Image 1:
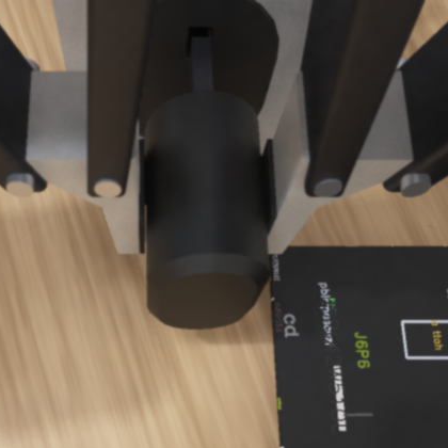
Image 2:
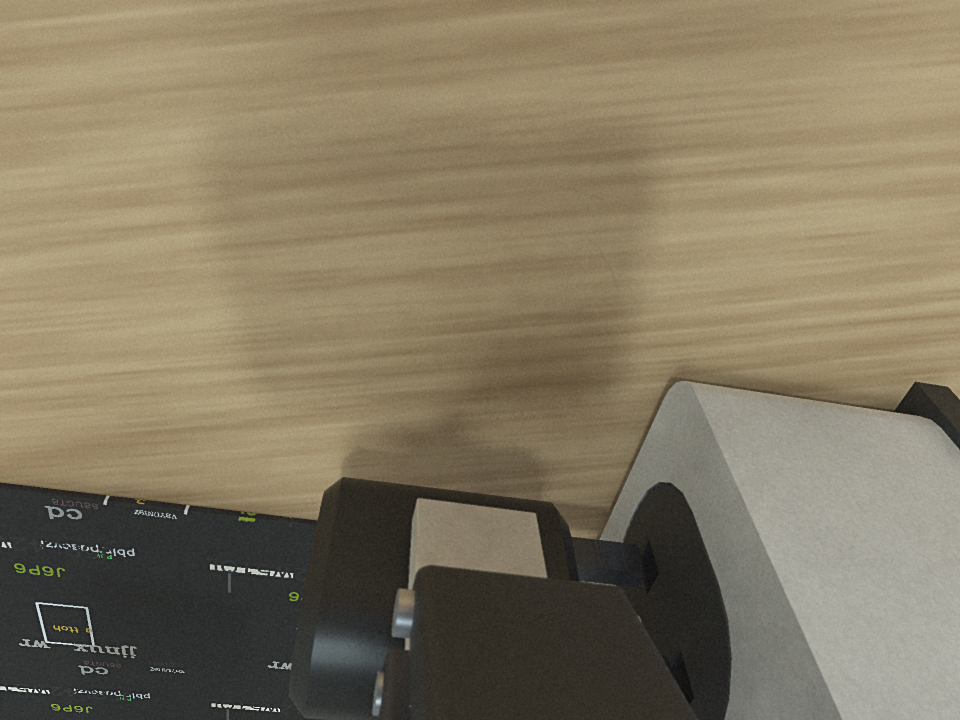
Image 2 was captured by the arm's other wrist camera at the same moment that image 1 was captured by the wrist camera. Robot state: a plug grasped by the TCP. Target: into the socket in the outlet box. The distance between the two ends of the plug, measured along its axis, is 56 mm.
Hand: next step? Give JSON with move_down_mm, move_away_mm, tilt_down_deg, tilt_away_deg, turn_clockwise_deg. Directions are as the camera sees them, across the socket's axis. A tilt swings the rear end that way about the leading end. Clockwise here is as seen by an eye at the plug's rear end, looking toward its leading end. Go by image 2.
{"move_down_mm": -0.3, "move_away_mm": 0.2, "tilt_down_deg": 0, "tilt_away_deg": 0, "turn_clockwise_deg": 0}
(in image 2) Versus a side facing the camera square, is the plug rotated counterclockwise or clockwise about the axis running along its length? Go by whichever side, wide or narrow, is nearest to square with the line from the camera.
Counterclockwise
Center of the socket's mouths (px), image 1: [194, 83]
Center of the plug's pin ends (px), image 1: [195, 88]
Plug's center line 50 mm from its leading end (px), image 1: [203, 278]
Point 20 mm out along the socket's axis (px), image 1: [197, 154]
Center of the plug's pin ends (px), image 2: [653, 620]
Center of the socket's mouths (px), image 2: [662, 618]
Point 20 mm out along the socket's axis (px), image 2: [546, 607]
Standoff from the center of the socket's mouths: 1.6 mm
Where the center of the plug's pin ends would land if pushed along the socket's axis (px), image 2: [662, 620]
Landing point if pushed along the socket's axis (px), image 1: [195, 82]
